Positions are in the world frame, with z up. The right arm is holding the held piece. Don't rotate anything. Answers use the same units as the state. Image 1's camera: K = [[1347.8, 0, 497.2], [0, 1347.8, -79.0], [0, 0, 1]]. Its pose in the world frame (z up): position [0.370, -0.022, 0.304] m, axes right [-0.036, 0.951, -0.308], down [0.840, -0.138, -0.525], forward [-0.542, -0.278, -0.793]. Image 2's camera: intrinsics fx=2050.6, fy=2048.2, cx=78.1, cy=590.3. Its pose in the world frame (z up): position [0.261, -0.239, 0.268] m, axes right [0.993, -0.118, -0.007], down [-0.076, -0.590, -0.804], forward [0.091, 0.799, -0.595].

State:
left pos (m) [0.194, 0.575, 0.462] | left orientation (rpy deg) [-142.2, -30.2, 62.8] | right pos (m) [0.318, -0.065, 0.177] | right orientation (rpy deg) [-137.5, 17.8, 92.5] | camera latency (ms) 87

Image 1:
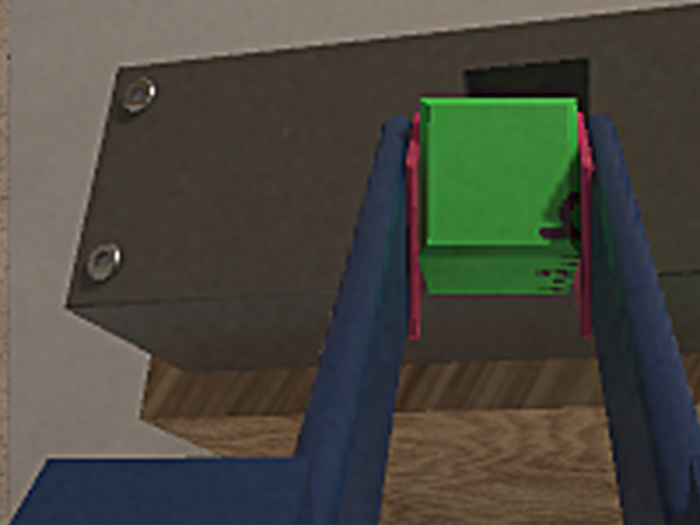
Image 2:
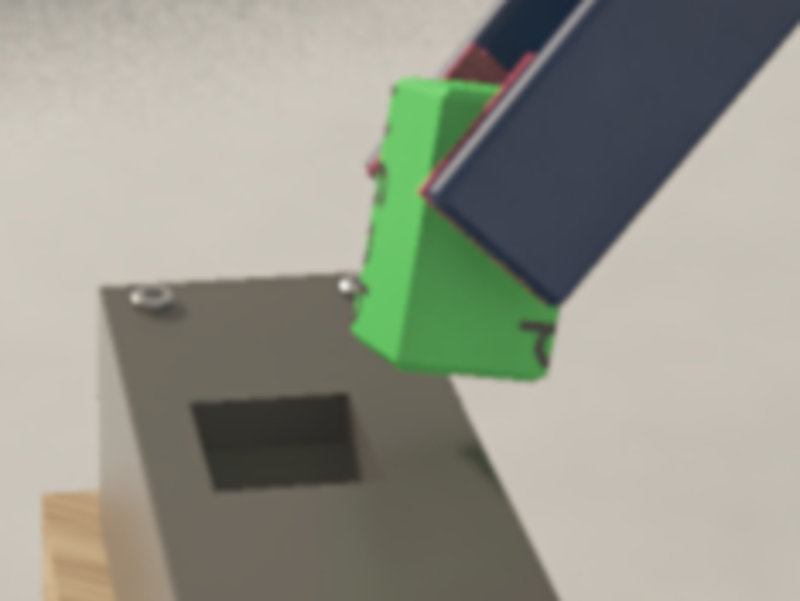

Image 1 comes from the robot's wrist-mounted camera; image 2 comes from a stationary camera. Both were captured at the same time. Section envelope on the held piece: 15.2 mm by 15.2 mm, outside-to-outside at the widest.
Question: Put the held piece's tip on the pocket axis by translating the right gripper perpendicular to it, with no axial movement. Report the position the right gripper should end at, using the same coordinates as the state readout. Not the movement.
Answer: [0.302, -0.065, 0.177]

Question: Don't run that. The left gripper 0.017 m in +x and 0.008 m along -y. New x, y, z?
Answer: [0.211, 0.567, 0.462]
